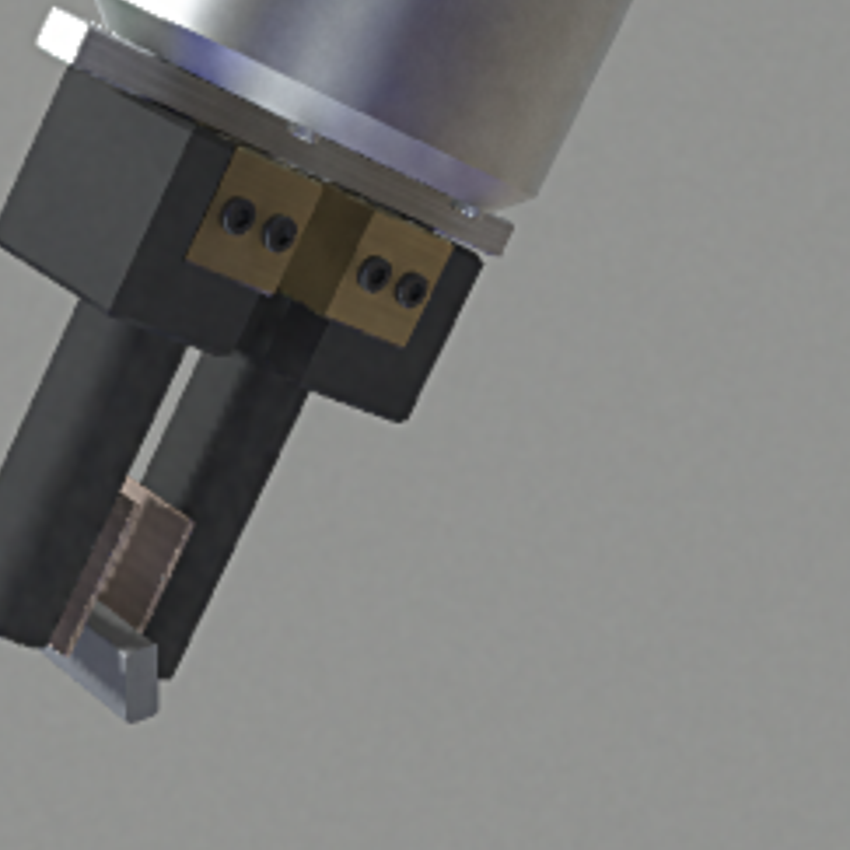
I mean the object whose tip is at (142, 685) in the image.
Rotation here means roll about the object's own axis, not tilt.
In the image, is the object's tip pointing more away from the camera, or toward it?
toward
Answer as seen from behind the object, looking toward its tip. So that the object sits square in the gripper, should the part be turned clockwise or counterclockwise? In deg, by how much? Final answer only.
31° counterclockwise
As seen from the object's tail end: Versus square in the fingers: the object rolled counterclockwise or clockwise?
clockwise
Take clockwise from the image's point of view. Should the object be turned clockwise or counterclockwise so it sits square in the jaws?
clockwise
